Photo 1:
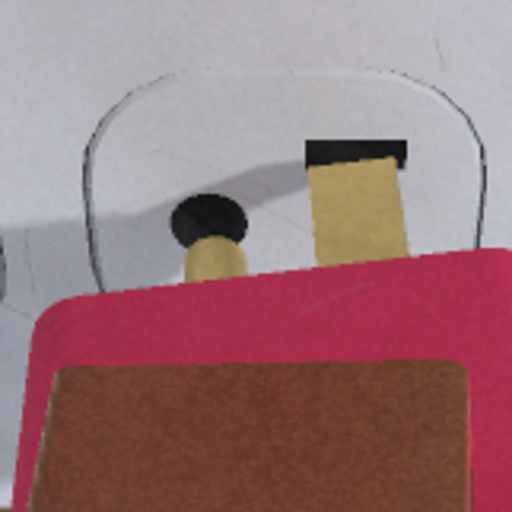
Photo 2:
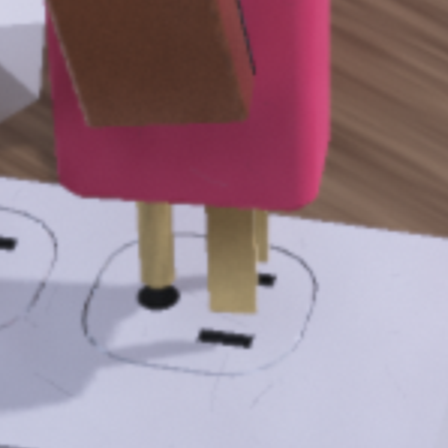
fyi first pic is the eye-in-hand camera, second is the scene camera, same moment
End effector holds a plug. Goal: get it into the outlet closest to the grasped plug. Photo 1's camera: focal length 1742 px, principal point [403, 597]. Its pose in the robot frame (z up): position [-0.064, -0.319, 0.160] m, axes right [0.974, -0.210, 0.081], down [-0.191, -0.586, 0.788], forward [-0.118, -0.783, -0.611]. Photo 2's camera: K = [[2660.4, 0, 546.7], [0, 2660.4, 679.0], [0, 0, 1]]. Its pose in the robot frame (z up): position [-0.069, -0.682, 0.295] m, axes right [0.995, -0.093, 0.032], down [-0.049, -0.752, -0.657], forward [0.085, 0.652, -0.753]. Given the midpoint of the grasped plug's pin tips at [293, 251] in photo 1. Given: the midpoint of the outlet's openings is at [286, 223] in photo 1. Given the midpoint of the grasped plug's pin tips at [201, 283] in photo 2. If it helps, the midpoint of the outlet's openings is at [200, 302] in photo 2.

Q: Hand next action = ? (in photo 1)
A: Tilt the plug's back end 8 deg farther from the camera, pivoting on its leading end. Turn it 7 deg clockwise, as seen from its back end. Then slide it straight in.
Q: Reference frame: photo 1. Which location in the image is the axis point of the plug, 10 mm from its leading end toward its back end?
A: [298, 329]
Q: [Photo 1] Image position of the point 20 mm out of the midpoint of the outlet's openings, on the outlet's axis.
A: [297, 413]
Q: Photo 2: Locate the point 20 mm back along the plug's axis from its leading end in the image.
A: [196, 152]
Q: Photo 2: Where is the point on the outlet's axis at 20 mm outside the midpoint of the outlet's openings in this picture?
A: [190, 184]
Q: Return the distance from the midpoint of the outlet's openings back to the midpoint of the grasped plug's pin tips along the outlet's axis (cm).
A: 0.3 cm
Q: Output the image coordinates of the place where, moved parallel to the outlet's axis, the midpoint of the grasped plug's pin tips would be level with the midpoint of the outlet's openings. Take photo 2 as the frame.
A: [203, 302]
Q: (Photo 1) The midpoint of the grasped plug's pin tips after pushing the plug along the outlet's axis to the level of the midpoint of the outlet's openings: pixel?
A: [291, 222]
